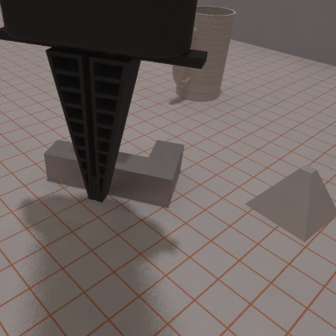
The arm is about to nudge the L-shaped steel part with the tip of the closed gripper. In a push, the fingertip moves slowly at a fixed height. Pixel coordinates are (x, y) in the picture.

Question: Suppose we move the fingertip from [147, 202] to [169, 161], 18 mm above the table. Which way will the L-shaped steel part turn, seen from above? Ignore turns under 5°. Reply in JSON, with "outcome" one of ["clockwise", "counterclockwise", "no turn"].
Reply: {"outcome": "counterclockwise"}
